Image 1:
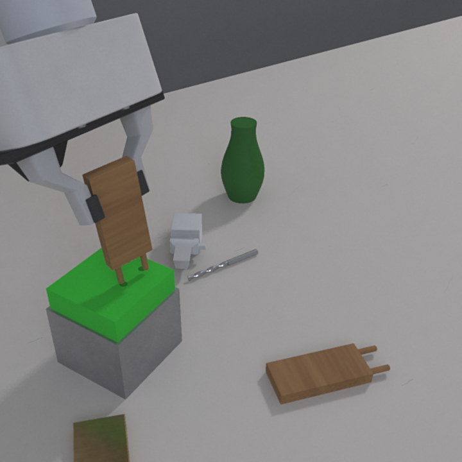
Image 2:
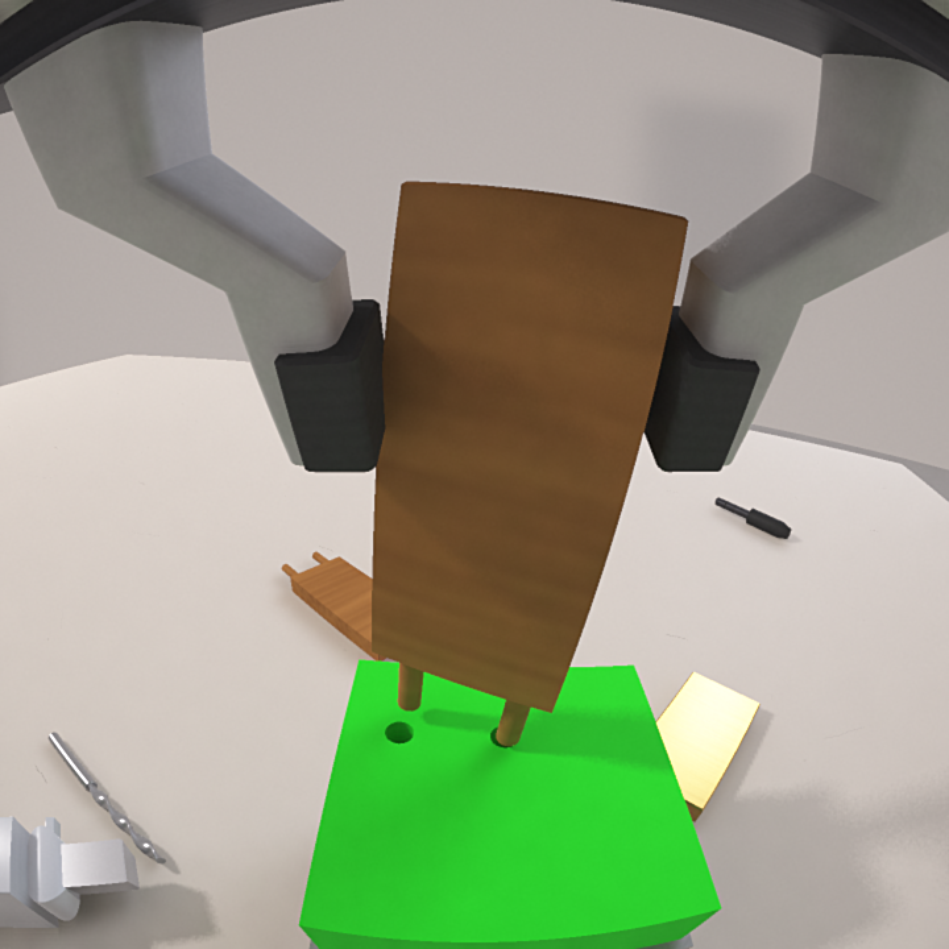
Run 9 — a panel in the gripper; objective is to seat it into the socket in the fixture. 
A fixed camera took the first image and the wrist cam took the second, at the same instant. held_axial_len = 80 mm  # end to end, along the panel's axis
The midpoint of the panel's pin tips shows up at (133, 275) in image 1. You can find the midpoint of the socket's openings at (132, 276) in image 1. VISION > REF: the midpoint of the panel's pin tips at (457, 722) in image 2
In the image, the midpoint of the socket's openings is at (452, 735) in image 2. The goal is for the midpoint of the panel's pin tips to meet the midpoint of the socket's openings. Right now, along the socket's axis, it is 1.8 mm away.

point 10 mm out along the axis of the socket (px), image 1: (131, 263)
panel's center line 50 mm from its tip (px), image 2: (503, 462)

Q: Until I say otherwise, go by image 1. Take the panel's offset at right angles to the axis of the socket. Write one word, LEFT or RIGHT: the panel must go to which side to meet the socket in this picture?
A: LEFT

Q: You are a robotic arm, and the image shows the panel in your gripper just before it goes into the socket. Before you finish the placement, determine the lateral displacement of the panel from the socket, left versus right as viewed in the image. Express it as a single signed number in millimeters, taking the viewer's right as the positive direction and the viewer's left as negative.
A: +0.7 mm

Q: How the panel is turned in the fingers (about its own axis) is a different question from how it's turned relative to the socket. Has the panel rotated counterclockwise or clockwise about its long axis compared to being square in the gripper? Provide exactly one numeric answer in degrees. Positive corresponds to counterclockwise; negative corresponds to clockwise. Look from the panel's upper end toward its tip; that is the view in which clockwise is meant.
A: -18
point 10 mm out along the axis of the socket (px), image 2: (453, 699)

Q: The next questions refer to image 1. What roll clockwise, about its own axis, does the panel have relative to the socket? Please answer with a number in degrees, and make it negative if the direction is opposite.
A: 19

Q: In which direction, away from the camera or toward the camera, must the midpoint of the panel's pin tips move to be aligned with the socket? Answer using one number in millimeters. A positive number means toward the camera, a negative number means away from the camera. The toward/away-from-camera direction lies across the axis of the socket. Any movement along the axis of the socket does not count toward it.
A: -1.8
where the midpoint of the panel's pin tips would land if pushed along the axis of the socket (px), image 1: (134, 277)
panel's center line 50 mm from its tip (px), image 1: (118, 211)
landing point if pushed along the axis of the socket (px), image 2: (456, 728)

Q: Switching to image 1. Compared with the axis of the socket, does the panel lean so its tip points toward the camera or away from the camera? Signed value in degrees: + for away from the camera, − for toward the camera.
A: 0

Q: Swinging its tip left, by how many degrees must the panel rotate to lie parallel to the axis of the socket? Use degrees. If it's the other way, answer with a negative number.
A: 5
